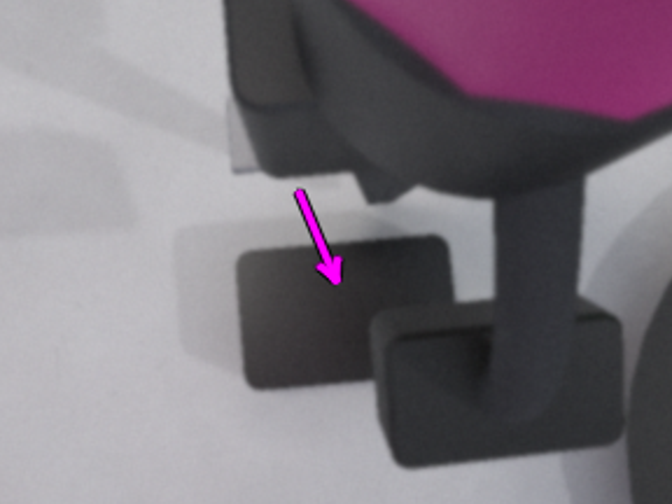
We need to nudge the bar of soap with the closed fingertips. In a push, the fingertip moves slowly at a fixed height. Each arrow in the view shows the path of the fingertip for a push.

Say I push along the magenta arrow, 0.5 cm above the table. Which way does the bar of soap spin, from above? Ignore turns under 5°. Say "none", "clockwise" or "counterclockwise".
none

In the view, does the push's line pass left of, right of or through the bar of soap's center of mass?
Through it

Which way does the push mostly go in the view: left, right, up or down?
down

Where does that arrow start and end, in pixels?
From (299, 192) to (336, 279)
